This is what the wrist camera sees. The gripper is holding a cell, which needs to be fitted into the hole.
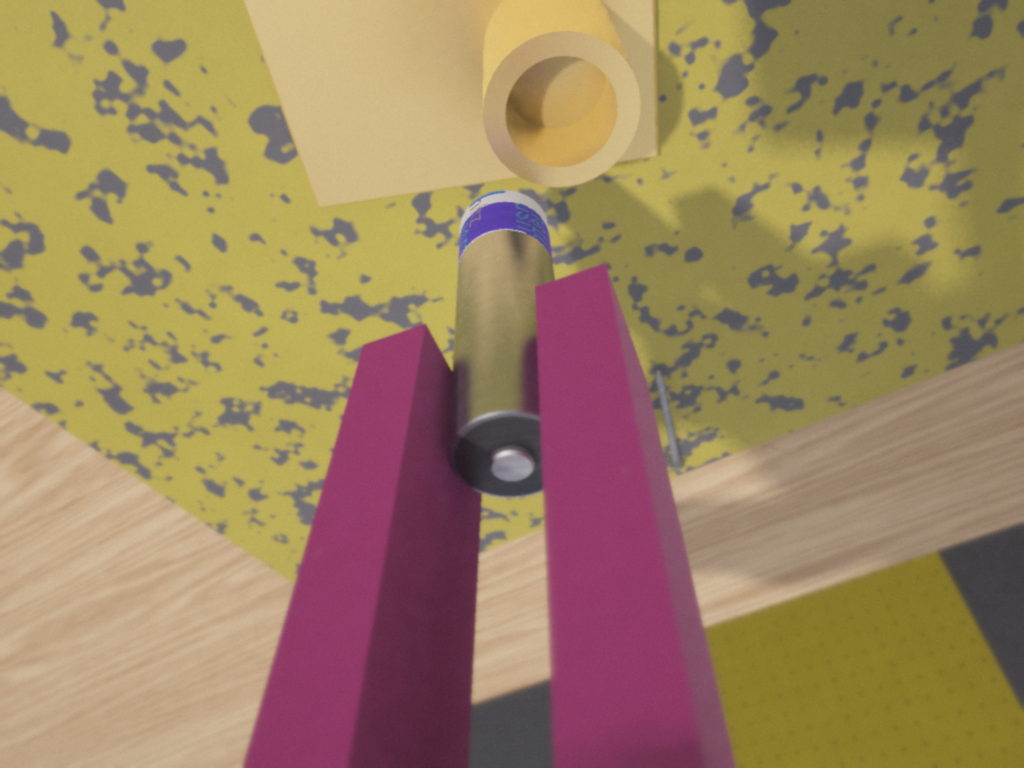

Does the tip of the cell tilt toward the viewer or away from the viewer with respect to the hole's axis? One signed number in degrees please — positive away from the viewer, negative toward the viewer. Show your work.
If it were straight, the cell would be seen about 30° from end-on
It's seen about 30° from end-on
Its tail end leans 30 - 30 = 0°
Answer: 0
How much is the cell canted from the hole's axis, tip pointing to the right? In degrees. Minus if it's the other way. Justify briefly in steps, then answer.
Tip at [504, 230]
50 mm back along its center line: [511, 459]
If it were straight, that would be at [511, 460]
The difference has a component of 0.8 px to the right
At about 8.98 px/mm, that's 0.8 / 8.98 = 0.1 mm
Its tail end leans asin(0.1 / 50) = 0° that way
Answer: 0
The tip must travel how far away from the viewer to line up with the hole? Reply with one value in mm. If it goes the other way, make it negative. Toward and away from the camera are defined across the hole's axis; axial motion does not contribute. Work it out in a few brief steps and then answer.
Tip at [504, 230], hole at [561, 114]
Gap along the axis ≈ 6.1 mm
Pushed straight in, it lands at [503, 211]
Its miss has a component of 89.7 px away from the viewer
Scale that way ≈ 5.85 px/mm
Offset = 89.7 / 5.85 = 15.3 mm
Answer: -15.3
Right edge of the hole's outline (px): [617, 107]
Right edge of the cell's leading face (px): [548, 225]
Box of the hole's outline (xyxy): [505, 55, 617, 167]
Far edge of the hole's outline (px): [564, 166]
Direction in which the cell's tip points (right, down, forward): [-0.02, -0.67, 0.75]
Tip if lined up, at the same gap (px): [564, 130]
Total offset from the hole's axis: 18.7 mm
